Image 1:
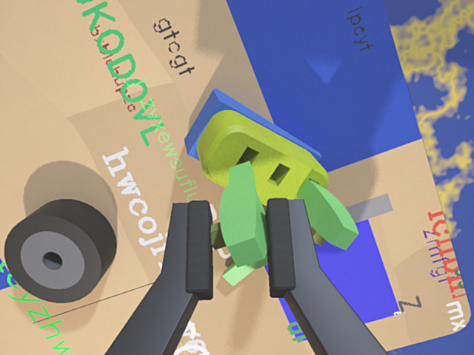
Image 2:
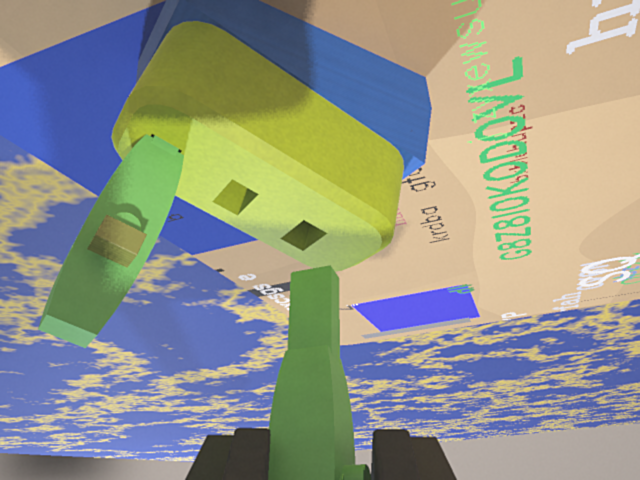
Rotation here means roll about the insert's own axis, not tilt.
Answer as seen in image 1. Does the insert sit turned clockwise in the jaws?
no
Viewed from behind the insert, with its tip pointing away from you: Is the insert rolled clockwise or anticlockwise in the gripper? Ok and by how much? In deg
anticlockwise, 20 degrees
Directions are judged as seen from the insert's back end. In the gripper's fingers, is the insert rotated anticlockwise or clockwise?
anticlockwise
